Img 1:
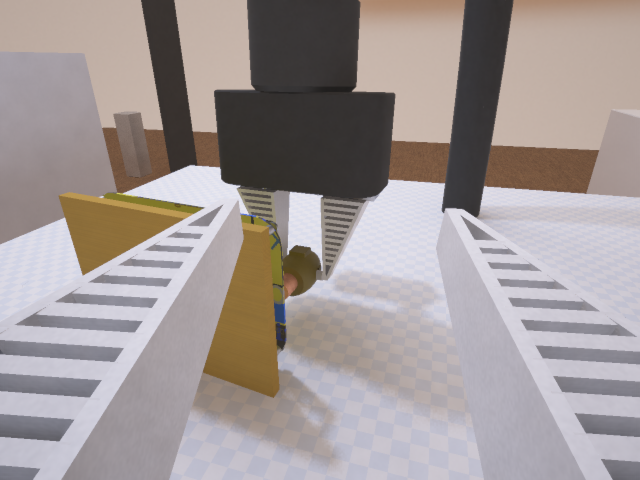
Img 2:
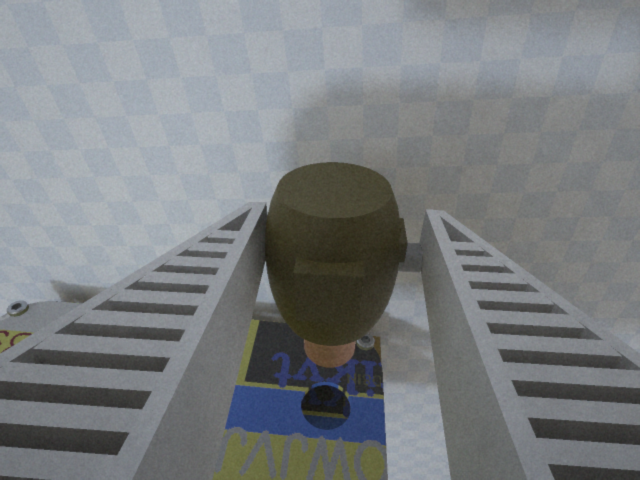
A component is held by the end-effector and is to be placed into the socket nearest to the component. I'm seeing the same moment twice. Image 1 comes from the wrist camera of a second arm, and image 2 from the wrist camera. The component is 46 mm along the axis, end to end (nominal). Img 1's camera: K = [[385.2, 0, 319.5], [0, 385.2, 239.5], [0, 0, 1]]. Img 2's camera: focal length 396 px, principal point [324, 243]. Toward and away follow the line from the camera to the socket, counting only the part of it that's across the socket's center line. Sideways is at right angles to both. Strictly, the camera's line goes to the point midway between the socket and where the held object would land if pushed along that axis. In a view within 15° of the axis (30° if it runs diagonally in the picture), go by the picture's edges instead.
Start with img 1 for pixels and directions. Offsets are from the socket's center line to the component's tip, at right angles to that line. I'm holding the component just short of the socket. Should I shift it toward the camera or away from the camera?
I should shift it toward the camera.
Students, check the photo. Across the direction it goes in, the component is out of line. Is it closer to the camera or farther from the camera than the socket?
Farther
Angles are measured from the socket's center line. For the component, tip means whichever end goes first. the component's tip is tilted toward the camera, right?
yes
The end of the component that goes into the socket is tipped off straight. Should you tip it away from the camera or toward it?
away
